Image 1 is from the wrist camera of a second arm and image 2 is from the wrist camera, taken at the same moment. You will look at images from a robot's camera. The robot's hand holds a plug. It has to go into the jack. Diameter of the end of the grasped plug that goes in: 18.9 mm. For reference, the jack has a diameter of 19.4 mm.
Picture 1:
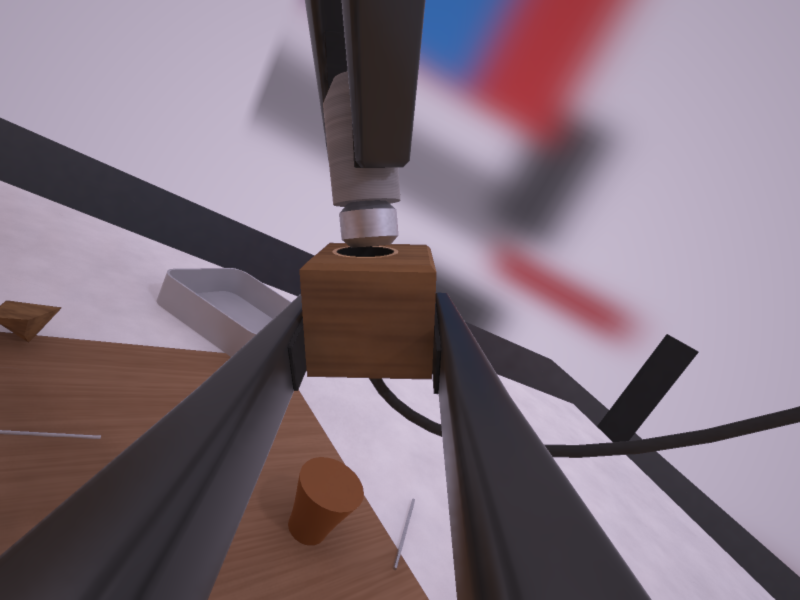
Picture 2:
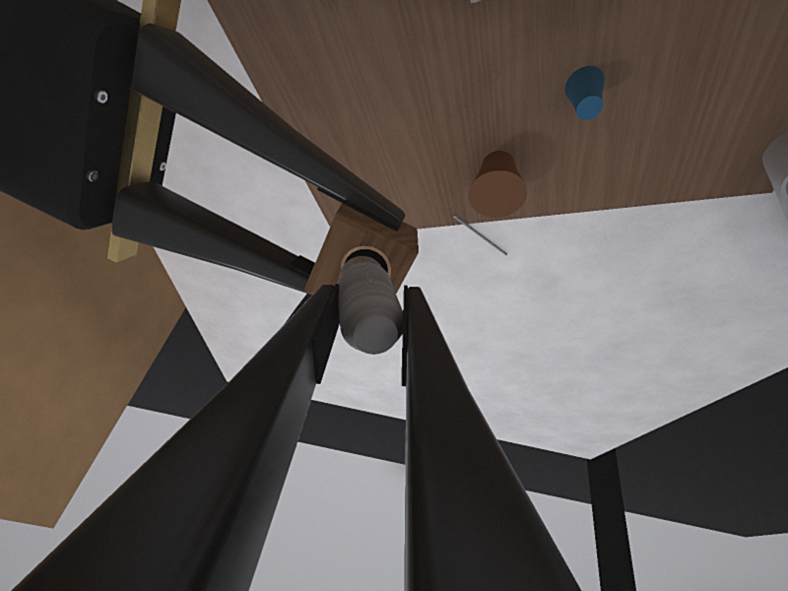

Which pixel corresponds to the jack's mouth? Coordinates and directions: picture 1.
(365, 251)
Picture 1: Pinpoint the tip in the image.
(370, 246)
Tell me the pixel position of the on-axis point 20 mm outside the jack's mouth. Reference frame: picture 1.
(364, 189)
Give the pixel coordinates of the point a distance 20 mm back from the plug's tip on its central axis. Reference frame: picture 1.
(365, 183)
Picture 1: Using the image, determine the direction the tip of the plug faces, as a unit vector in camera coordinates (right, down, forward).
[0.08, 0.98, 0.16]
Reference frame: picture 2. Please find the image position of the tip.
(361, 274)
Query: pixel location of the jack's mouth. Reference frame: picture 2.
(365, 270)
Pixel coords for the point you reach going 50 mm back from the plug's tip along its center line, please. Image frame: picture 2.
(375, 334)
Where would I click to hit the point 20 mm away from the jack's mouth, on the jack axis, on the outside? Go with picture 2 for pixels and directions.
(360, 289)
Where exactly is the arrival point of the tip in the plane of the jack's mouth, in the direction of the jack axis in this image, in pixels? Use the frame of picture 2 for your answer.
(361, 272)
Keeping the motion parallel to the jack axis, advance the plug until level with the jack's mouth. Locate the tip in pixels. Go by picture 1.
(371, 252)
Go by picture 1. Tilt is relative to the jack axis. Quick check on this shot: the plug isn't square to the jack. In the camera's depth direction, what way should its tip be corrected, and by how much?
Away from the camera, 10°
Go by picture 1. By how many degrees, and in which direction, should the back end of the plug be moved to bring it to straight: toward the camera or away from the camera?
10°, toward the camera
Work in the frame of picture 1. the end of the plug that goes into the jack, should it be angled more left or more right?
left
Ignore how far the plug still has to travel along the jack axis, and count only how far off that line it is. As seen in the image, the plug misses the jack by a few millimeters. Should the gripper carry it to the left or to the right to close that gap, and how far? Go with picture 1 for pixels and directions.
To the left, 1.8 mm
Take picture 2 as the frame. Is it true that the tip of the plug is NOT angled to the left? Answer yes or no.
no
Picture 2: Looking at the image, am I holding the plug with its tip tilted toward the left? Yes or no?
Yes
